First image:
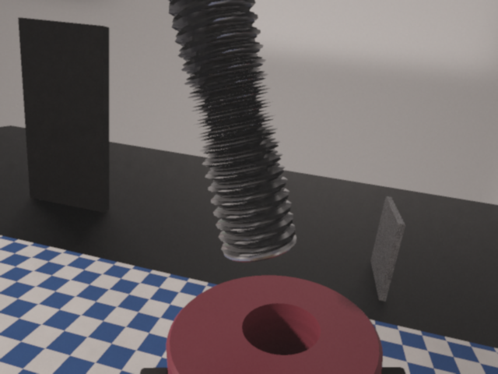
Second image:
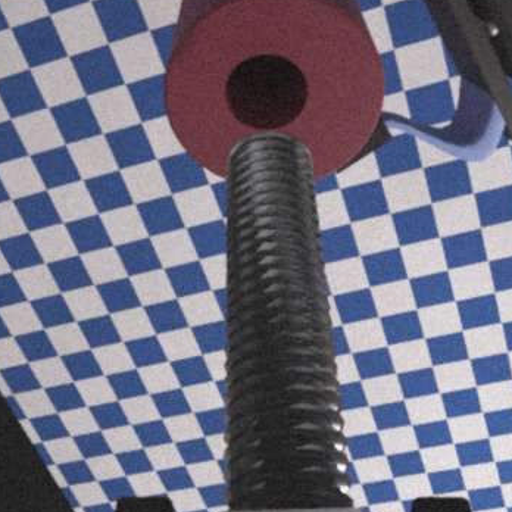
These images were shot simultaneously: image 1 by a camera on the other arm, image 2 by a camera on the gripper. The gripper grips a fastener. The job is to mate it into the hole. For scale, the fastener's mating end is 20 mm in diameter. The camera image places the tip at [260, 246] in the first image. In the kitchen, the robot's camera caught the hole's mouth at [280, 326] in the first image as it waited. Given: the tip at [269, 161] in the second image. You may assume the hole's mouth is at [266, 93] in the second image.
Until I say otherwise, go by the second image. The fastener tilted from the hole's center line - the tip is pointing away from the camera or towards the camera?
Towards

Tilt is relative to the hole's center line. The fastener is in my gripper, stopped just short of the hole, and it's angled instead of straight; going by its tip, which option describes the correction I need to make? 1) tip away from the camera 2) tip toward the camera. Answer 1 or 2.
1

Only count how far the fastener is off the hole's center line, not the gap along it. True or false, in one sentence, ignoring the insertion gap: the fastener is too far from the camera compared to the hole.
True, it is too far from the camera.

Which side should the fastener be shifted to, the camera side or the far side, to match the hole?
The camera side, 6 mm.
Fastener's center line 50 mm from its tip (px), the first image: [219, 45]
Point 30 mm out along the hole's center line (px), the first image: [282, 223]
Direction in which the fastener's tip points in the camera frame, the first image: [0.19, 0.96, 0.20]
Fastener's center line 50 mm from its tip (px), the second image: [279, 356]
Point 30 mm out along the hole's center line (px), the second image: [270, 155]
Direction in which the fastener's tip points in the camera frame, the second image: [-0.01, -0.70, 0.72]
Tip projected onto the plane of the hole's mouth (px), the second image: [266, 115]
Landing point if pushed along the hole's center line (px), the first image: [260, 319]

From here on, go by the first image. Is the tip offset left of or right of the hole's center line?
Left

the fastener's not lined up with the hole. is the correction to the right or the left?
to the right
